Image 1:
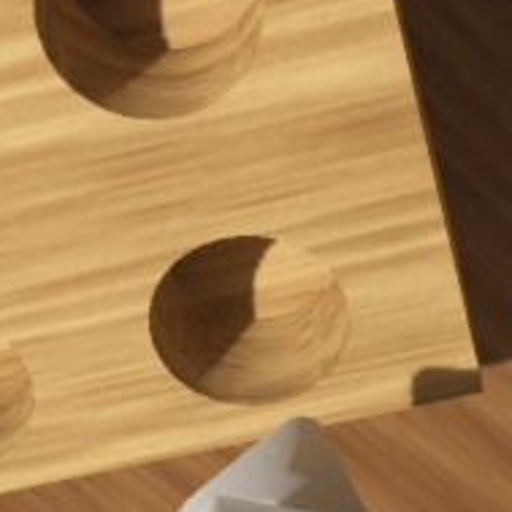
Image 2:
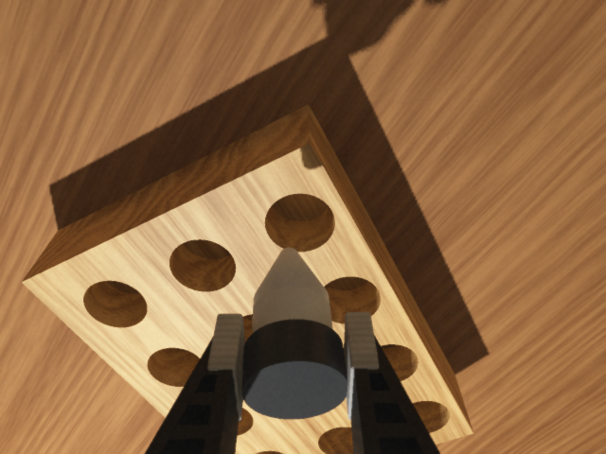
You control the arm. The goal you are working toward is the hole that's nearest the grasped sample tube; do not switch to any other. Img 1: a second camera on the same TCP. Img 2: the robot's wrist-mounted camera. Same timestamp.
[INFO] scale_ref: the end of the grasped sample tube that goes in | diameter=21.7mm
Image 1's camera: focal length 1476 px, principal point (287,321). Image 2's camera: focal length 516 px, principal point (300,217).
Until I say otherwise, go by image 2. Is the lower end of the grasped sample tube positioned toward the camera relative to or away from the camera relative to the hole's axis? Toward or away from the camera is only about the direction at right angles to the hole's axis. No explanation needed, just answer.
Toward
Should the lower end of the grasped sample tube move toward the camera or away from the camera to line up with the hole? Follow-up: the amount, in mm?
Away, 5.8 mm
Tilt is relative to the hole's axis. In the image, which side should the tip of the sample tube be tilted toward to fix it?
Right
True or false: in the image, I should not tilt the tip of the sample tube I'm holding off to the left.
True
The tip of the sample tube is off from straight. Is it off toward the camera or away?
toward
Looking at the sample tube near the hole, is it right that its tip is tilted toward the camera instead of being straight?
Yes
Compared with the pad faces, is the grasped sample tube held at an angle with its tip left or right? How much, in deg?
Left, 3°
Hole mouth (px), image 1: (249,323)
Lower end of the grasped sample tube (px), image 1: (302,435)
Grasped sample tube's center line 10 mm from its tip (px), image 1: (290,494)
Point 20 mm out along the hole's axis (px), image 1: (245,418)
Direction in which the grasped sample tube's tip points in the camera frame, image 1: [0.14, -0.55, 0.82]
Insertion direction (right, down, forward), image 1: [0.00, -0.54, 0.84]
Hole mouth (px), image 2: (299,223)
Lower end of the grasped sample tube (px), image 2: (288,253)
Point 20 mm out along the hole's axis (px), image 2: (299,257)
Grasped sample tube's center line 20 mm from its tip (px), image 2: (291,302)
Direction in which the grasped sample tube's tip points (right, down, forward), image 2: [-0.05, -0.65, 0.76]
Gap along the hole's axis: 25.9 mm
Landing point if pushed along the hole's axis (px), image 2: (290,210)
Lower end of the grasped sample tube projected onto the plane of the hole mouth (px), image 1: (301,310)
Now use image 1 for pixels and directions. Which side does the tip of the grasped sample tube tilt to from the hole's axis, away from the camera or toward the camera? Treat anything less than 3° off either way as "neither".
neither
